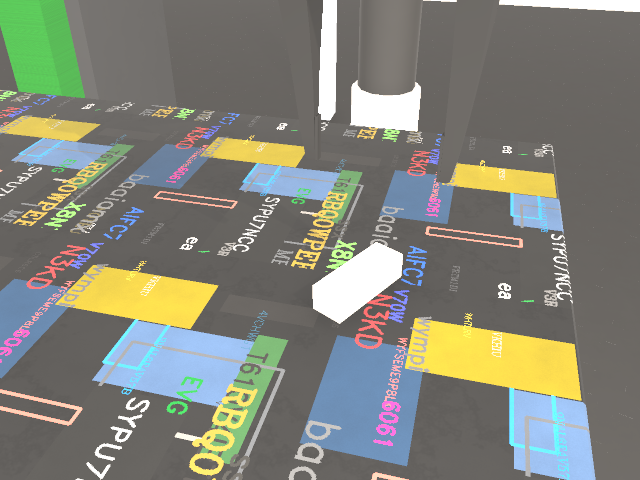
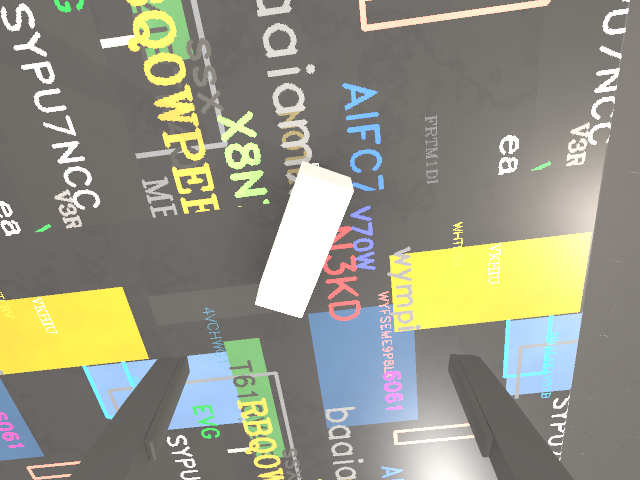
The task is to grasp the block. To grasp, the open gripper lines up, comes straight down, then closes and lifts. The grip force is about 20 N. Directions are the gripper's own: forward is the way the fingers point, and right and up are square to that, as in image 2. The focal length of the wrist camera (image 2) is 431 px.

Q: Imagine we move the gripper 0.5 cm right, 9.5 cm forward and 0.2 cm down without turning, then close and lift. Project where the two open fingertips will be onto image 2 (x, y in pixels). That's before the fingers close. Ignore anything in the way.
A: (248, 242) and (406, 241)

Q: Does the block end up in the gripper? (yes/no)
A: yes

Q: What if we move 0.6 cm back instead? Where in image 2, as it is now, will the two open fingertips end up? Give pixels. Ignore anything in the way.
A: (183, 376) and (454, 374)

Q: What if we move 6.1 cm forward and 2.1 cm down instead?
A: (230, 310) and (406, 309)

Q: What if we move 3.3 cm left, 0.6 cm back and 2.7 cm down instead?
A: (94, 441) and (343, 439)

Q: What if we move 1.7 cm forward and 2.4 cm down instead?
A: (209, 383) and (428, 381)
